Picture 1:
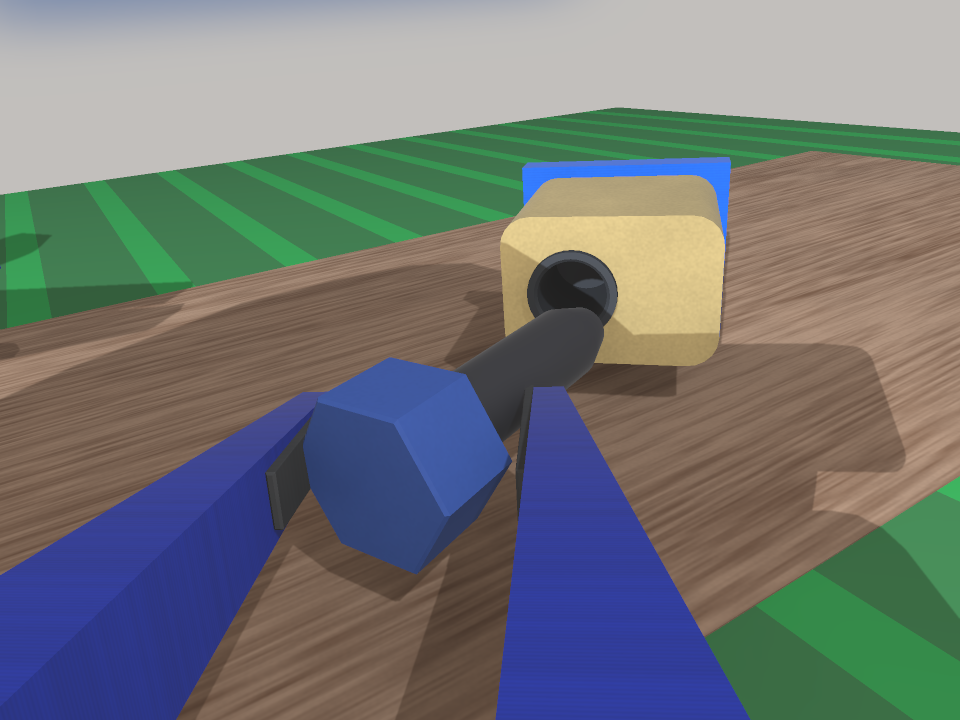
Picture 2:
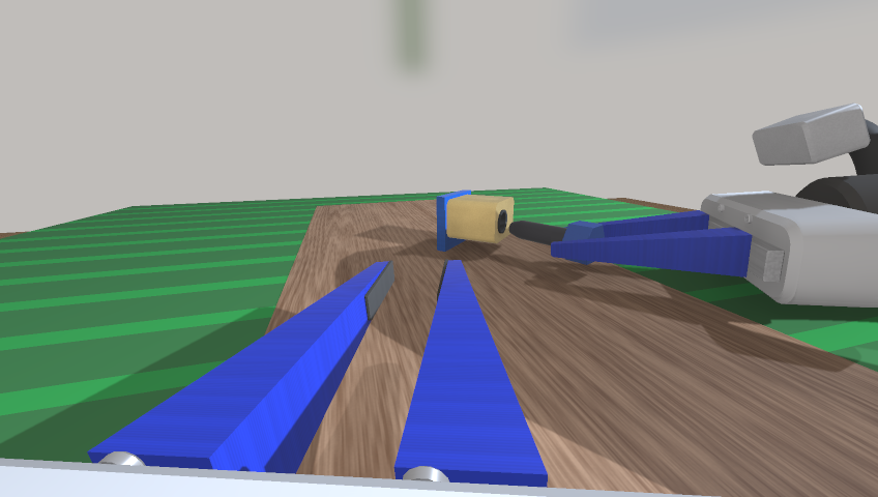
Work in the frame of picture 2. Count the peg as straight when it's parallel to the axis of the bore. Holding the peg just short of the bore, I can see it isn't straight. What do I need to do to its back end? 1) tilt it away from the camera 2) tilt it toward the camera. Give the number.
1
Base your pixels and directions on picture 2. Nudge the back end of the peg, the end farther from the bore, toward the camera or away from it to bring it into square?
Away from it
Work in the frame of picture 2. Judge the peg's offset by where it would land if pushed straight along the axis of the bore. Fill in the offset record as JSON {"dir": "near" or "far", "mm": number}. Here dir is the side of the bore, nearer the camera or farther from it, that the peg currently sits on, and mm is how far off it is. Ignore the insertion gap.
{"dir": "far", "mm": 4.2}
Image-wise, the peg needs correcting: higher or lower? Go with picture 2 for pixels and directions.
Higher
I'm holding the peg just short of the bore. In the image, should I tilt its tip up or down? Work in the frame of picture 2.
Down
